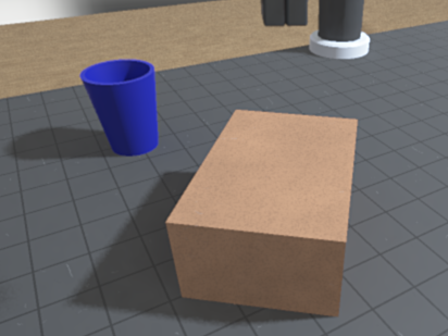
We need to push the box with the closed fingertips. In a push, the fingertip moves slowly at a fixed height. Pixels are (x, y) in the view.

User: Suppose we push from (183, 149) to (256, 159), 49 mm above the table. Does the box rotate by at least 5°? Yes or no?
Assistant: Yes
